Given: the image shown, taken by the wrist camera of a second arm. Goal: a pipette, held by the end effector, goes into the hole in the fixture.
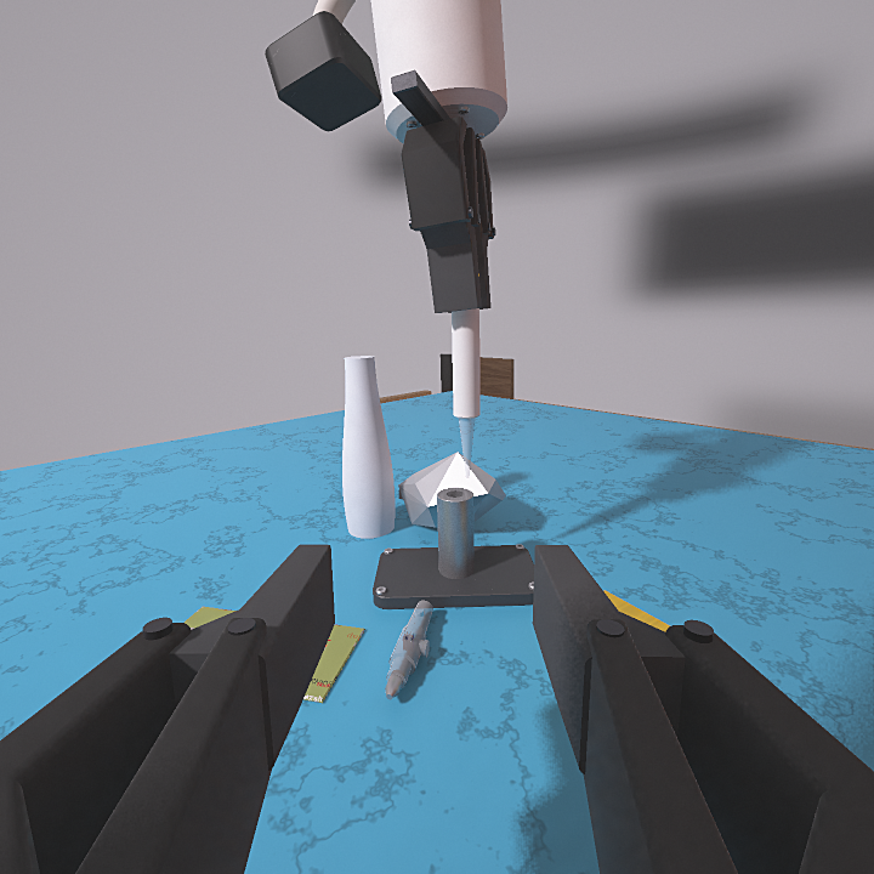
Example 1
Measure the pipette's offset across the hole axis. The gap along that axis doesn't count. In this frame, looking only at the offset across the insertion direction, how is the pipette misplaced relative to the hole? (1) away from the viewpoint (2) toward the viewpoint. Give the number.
1
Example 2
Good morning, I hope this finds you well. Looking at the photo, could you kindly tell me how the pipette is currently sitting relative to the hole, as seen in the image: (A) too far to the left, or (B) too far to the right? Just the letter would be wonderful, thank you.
B
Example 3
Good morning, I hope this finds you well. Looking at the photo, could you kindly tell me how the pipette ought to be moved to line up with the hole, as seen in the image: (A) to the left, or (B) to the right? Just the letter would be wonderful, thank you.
A
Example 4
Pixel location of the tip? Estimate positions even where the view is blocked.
(467, 477)
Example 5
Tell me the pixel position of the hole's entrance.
(455, 494)
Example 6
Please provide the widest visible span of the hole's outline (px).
18
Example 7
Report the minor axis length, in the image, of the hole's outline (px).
7
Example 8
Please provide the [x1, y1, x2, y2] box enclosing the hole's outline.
[446, 490, 464, 497]
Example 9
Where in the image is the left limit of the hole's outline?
(446, 494)
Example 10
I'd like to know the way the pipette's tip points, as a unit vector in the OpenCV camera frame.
[0.03, 0.97, 0.26]
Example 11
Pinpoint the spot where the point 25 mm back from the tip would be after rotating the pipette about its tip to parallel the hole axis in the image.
(467, 437)
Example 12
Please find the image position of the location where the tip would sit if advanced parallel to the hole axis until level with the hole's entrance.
(467, 490)
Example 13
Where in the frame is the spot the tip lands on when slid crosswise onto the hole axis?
(454, 481)
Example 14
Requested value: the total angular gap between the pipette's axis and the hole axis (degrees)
0.0
